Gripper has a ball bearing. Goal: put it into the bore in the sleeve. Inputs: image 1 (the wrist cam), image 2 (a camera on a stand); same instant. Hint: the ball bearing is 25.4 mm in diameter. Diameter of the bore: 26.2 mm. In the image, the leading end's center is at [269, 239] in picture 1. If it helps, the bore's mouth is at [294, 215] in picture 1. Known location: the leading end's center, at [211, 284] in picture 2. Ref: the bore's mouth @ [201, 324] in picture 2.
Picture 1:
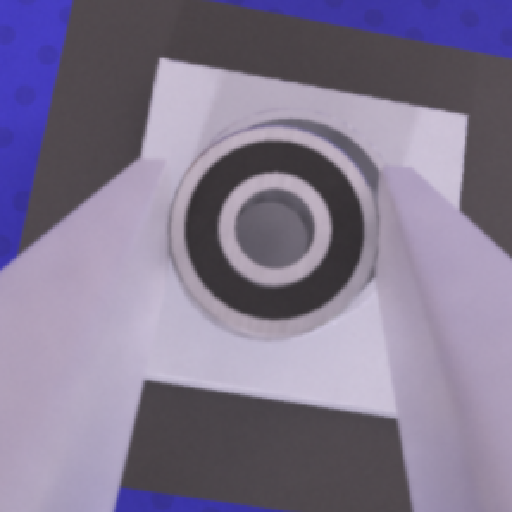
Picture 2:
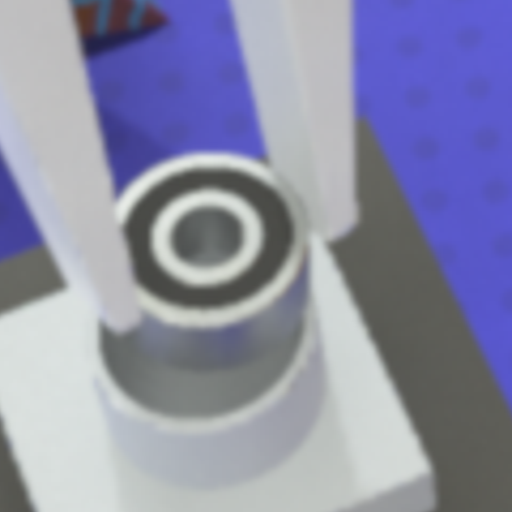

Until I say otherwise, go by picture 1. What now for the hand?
Tilt the ball bearing's rear end 5° right and 2° up in the image, pivoting on its leading end. Shift the ball bearing 0.4 cm right and 0.4 cm up in the image. Then slide it straight in.
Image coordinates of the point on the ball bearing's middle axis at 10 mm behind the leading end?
[274, 228]
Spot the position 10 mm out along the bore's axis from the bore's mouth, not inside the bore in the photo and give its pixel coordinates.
[308, 199]
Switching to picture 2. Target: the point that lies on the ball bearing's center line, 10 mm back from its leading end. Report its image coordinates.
[207, 238]
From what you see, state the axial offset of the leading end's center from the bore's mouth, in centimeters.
0.1 cm
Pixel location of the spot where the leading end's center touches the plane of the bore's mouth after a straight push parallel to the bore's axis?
[212, 289]
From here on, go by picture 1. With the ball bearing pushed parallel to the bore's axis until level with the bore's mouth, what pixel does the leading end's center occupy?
[267, 241]
